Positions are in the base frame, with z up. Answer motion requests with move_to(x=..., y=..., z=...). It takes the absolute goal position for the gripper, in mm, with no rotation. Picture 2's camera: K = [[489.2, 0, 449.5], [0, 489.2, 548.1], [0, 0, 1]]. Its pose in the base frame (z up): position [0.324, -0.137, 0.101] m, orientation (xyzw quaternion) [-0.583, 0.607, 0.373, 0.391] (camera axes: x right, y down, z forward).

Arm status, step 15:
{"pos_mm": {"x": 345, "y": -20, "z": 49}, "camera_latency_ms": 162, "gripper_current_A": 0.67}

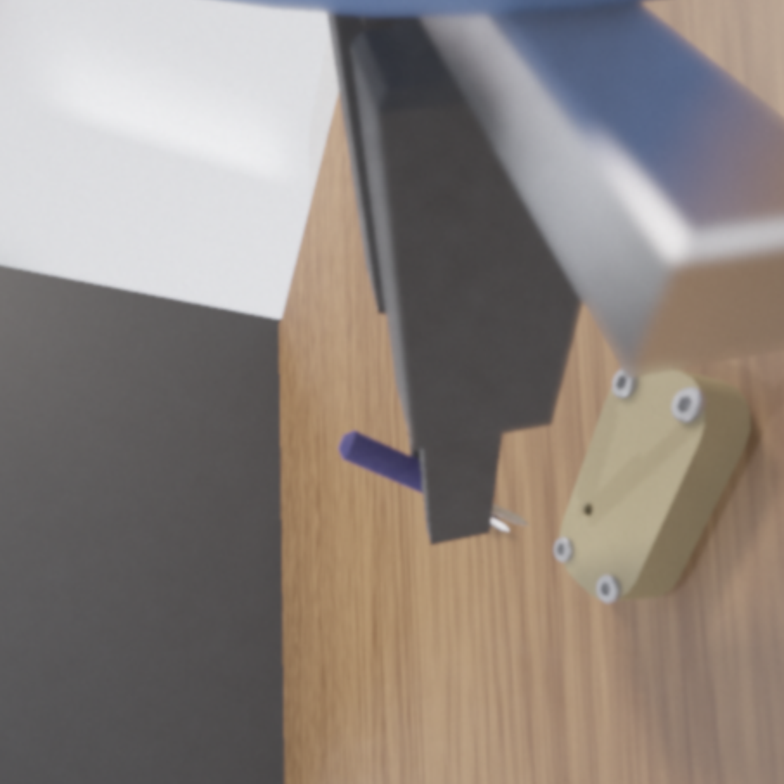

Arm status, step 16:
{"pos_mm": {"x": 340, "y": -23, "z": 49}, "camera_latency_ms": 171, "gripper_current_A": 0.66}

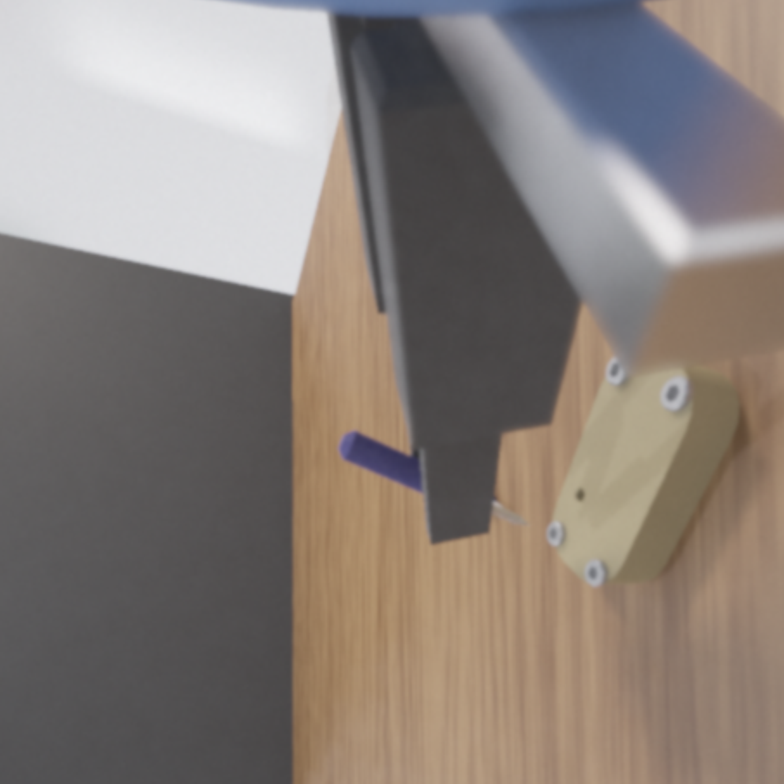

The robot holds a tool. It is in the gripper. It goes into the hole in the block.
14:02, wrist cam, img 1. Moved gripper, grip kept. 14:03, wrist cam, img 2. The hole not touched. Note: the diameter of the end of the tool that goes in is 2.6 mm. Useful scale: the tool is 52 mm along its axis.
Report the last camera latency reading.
171 ms
